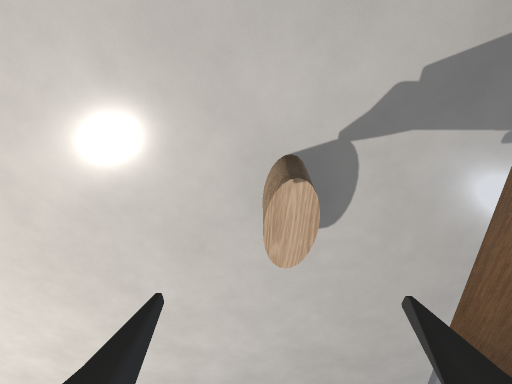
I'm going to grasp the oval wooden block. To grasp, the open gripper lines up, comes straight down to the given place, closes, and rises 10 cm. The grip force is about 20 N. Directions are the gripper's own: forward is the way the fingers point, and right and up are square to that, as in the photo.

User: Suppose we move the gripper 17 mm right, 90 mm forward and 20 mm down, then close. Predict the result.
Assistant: It's held firmly, and lifts cleanly.

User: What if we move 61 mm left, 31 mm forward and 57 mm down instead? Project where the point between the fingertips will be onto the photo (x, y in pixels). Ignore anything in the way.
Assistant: (180, 311)

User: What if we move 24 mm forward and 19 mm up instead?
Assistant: (280, 227)
